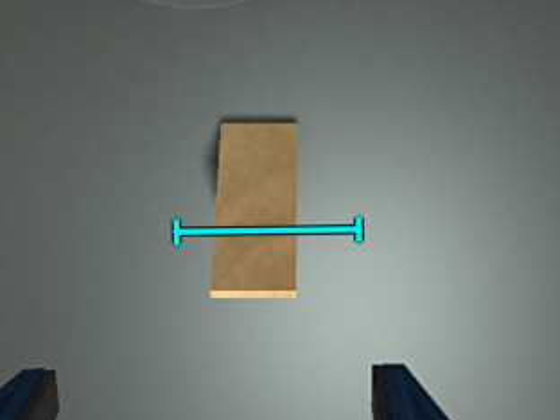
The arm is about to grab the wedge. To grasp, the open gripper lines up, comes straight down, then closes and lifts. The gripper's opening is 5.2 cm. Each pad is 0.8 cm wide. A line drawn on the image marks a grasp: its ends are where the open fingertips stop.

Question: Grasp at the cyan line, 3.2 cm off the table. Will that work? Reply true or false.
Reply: true
